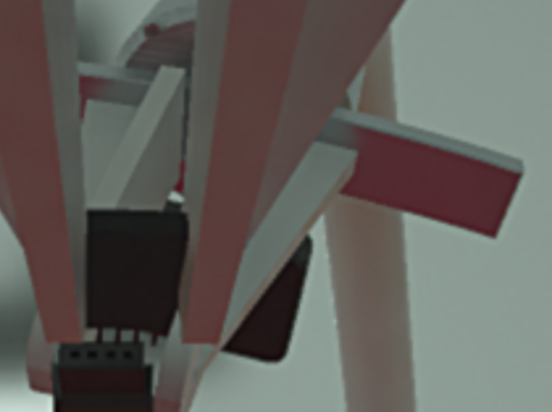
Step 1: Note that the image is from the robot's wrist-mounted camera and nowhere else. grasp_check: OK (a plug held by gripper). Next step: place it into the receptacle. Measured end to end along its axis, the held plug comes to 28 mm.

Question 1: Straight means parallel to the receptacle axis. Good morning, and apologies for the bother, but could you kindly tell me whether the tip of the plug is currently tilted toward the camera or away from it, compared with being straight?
Away

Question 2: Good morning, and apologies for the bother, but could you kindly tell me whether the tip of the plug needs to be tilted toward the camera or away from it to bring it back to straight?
Toward

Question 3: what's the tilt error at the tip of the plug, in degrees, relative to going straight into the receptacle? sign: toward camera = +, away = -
-3°

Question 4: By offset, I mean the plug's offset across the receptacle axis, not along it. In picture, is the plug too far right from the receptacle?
Yes

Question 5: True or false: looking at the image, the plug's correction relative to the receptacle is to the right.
False

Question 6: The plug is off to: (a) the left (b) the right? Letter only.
b

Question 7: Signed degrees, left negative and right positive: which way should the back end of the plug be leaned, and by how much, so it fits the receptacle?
-3°

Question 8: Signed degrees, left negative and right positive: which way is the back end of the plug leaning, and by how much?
+3°

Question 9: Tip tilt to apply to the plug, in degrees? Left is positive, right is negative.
-3°

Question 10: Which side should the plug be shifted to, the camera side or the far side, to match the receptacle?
The camera side, 0.7 mm.

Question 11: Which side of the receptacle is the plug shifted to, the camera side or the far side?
The far side, 0.7 mm.

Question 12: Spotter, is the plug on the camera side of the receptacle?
No
